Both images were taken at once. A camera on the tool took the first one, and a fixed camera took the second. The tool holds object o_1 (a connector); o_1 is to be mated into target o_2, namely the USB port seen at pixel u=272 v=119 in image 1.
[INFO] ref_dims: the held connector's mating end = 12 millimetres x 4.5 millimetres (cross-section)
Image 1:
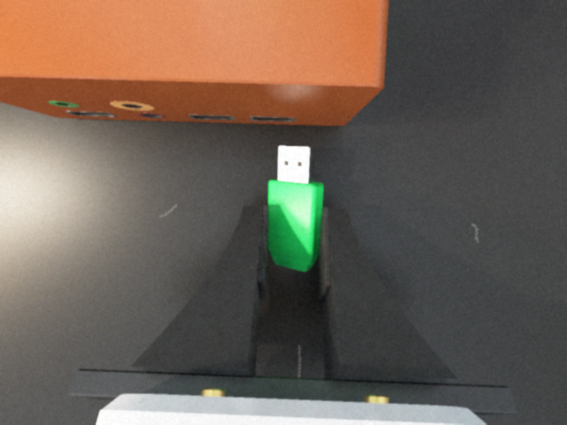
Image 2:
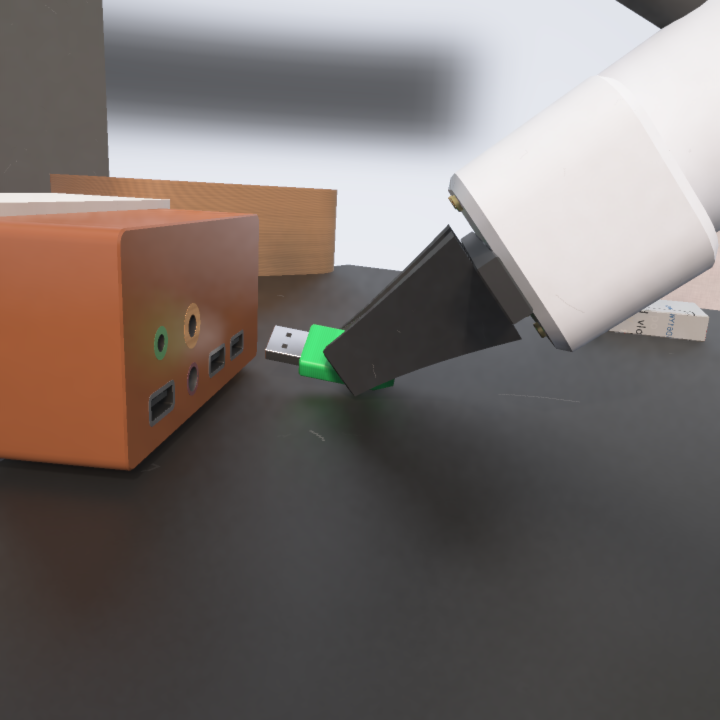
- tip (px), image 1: (296, 146)
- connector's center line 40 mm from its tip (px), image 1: (293, 258)
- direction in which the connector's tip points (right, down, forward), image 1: [0.03, -0.98, -0.22]
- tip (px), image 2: (269, 341)
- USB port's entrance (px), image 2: (237, 344)
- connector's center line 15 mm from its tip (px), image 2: (314, 350)
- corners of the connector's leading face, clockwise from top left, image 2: (274, 324), (274, 334), (264, 359), (264, 349)
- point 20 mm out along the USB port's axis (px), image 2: (298, 349)
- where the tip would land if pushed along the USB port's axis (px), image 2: (244, 339)
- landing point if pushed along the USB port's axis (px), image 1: (297, 120)

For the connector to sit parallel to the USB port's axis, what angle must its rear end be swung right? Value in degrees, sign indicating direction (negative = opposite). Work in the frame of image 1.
0

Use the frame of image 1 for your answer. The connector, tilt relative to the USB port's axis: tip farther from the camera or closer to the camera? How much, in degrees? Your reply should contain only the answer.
closer, 7°

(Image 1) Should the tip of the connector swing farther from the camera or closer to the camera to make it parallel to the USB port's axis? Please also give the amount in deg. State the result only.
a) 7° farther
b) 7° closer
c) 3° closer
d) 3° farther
a

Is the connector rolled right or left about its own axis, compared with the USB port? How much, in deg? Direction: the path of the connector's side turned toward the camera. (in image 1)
left, 32°

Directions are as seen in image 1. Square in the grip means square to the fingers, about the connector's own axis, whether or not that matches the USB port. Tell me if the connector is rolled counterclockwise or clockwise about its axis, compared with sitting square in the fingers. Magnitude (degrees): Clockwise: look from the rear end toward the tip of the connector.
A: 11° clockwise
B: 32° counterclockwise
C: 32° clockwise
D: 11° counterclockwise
B

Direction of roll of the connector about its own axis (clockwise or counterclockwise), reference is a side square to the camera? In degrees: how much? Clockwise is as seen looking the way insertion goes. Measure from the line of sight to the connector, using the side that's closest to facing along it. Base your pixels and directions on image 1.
counterclockwise, 30°

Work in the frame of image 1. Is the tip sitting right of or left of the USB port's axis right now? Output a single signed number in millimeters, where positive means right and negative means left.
8.5

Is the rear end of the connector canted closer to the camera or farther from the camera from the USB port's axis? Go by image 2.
farther

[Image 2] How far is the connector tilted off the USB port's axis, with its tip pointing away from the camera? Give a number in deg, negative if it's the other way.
-2
